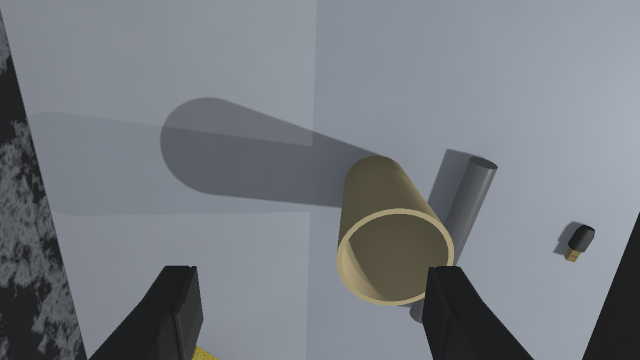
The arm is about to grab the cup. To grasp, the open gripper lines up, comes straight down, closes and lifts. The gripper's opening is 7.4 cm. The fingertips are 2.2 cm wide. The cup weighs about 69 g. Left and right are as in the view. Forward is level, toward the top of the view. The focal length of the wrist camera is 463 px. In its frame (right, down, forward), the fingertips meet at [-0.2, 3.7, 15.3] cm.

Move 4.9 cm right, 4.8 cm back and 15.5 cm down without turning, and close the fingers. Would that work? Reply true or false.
true

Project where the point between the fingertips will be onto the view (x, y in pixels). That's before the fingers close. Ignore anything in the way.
[386, 198]

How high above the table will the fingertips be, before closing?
6.7 cm

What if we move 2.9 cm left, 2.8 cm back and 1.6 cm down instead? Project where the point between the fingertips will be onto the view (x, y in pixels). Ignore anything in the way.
[239, 323]

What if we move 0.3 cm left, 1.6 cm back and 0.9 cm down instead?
[305, 312]
